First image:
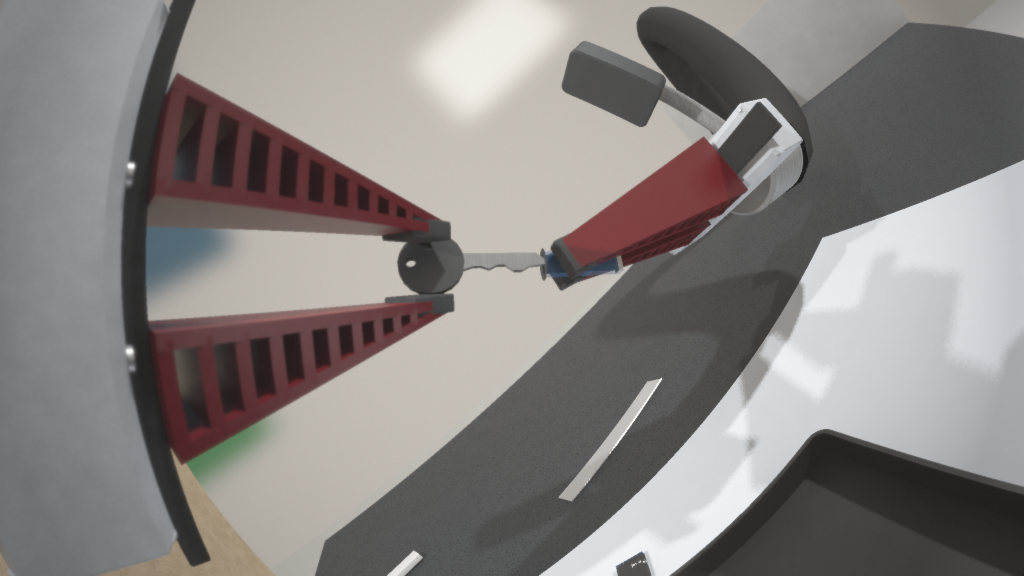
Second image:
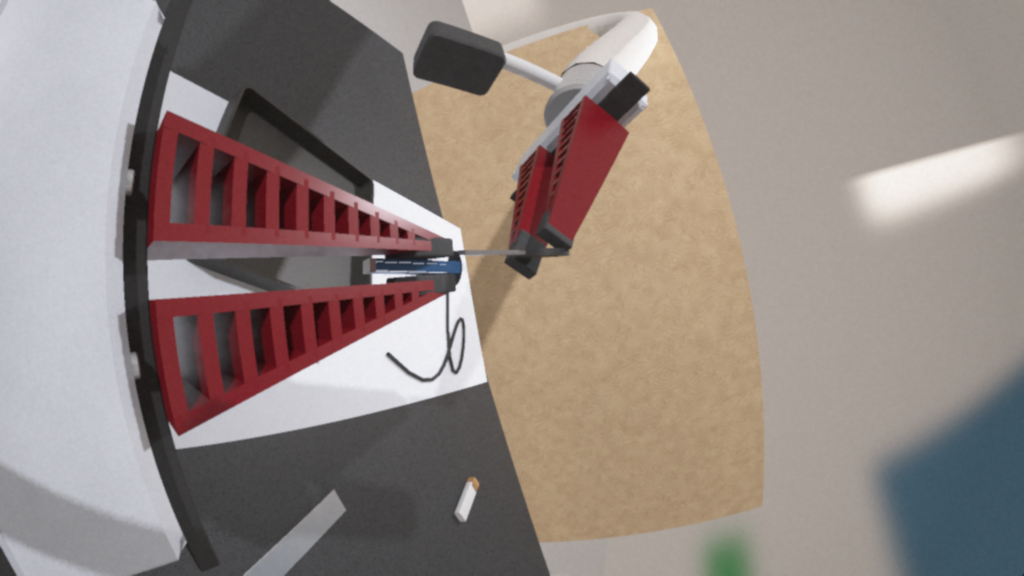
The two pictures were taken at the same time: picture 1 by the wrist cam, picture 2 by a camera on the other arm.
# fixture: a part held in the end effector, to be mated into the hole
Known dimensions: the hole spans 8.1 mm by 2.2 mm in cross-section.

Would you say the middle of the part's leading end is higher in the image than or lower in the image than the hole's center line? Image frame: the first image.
higher
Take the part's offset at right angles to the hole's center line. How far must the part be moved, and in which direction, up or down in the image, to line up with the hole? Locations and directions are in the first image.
0.9 mm down
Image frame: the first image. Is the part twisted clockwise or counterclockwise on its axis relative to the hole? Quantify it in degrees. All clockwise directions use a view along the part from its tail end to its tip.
counterclockwise, 3°
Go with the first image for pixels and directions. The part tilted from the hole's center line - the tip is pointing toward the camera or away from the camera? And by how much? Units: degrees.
away, 2°
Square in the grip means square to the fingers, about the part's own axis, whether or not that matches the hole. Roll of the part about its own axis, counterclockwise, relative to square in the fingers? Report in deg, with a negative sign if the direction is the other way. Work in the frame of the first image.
24
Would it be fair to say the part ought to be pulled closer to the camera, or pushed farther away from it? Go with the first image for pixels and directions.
pushed
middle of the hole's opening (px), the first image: (543, 264)
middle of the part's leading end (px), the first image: (544, 262)
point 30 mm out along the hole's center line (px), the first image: (472, 267)
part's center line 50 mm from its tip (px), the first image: (418, 263)
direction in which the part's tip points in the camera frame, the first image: [0.99, -0.01, 0.14]
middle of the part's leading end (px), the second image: (454, 253)
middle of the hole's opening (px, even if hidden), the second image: (454, 268)
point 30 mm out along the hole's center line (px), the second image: (515, 270)
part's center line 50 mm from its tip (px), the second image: (549, 253)
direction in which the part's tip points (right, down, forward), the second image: [-0.84, 0.03, -0.55]
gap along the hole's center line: 1.2 mm
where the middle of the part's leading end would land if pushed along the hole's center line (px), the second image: (451, 252)
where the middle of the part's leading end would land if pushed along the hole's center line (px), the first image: (546, 262)
